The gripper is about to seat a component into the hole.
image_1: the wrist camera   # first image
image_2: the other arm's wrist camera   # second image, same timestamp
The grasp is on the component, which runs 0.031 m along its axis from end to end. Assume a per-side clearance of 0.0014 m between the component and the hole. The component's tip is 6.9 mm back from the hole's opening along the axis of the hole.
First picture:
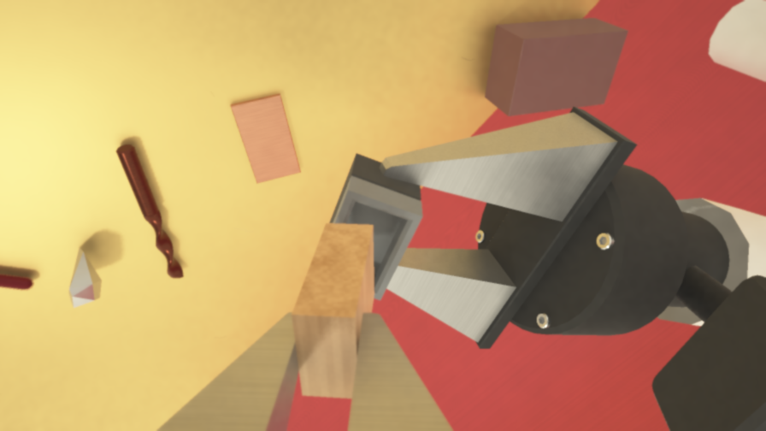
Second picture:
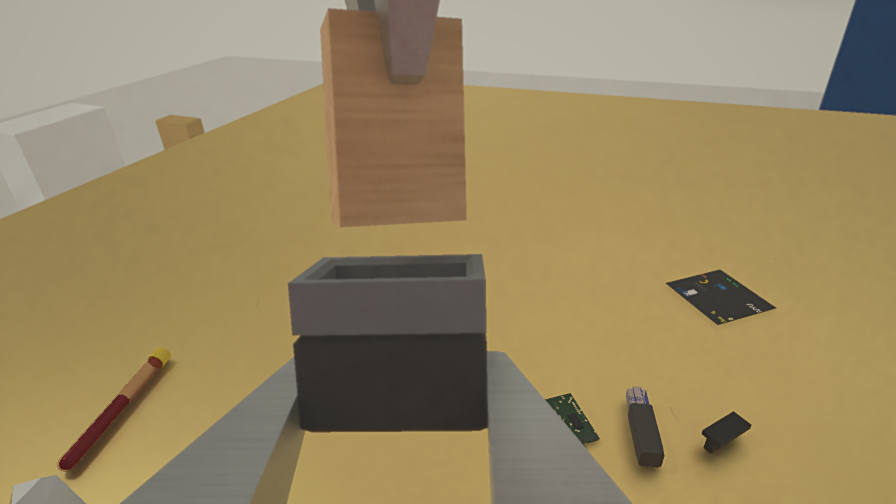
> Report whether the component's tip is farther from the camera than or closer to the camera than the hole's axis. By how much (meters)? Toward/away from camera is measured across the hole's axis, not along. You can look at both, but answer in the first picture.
closer, 0.0010 m

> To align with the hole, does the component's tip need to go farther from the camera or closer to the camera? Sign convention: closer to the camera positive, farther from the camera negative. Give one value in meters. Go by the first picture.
-0.0010

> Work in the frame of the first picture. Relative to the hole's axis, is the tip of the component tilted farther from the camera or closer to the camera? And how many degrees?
farther, 1 deg

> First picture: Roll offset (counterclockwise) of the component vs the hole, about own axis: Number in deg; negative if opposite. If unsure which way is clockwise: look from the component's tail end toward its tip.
22

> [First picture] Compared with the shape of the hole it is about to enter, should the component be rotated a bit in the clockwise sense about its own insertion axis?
Yes

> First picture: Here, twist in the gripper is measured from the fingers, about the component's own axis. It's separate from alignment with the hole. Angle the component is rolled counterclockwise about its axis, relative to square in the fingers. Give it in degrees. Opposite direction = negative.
0

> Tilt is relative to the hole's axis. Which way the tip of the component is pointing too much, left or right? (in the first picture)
It points too much to the right.
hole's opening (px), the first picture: (365, 249)
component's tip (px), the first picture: (351, 260)
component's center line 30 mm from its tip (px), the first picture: (327, 355)
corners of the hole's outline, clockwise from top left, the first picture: (355, 203), (407, 222), (374, 290), (326, 274)
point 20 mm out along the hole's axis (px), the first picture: (359, 302)
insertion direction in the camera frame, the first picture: [0.03, -0.50, 0.86]
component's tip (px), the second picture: (397, 221)
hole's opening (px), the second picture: (395, 267)
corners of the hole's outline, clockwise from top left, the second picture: (312, 278), (334, 260), (466, 257), (466, 275)
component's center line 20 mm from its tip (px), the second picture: (392, 95)
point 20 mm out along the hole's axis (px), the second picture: (388, 139)
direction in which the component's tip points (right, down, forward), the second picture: [0.03, 0.99, 0.14]
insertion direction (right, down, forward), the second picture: [0.03, 0.98, 0.18]
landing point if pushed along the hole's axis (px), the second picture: (399, 262)
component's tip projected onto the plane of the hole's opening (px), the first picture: (353, 244)

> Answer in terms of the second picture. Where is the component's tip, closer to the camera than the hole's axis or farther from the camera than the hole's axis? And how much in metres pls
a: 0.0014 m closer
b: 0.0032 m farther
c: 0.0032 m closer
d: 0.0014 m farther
b

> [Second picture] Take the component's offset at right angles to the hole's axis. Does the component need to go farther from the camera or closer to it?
Closer to the camera, by 3.2 mm.
